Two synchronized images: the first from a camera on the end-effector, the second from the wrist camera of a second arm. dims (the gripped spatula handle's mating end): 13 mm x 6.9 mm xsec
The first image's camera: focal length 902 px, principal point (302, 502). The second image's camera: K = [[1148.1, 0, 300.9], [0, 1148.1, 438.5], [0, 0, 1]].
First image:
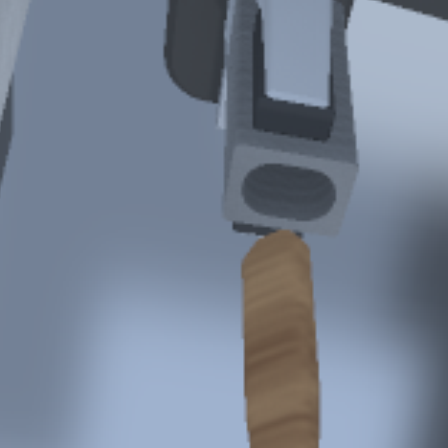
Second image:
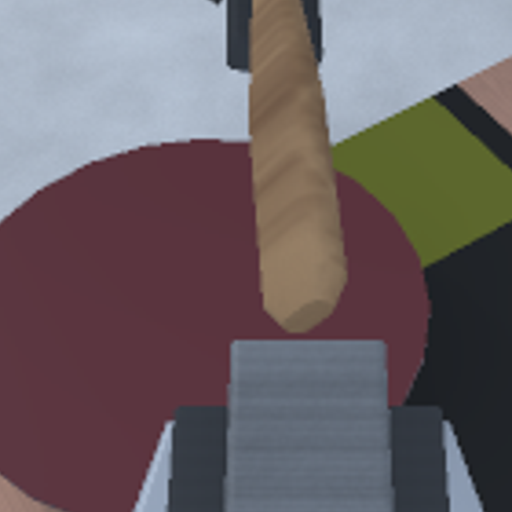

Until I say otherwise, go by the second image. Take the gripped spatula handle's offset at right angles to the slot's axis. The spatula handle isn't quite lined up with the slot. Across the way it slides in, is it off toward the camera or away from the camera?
away

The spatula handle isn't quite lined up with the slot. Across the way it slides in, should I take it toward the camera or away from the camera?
toward

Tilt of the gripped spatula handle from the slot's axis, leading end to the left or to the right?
Right

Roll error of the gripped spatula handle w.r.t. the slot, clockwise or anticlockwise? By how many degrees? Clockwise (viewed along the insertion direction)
40 deg anticlockwise

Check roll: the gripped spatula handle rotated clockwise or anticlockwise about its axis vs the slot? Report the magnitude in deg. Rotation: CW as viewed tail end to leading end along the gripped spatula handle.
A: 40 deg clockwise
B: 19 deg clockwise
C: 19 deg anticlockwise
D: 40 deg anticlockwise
D

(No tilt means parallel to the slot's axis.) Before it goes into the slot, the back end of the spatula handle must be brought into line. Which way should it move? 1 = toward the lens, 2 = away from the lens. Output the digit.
2

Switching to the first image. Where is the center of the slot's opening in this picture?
(289, 193)

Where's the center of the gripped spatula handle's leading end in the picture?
(274, 241)

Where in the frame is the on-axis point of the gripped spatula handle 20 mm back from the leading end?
(279, 329)

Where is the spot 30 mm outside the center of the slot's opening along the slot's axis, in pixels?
(292, 306)

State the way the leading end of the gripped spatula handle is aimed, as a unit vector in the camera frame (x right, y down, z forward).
[-0.05, -0.88, 0.47]

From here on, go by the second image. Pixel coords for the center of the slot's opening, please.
(307, 397)

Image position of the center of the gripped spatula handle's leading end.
(307, 317)

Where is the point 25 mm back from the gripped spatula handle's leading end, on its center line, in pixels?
(292, 168)

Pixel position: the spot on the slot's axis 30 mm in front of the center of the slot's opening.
(307, 208)

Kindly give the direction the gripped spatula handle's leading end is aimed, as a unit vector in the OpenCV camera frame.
[0.08, 0.87, -0.48]

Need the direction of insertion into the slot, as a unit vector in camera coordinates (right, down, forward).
[0.00, 0.85, -0.52]

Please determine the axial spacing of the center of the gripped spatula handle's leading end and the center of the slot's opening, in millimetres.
14.2

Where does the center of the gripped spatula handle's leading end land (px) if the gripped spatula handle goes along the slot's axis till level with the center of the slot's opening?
(307, 410)

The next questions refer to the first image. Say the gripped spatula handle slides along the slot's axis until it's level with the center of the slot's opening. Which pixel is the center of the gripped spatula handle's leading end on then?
(274, 190)
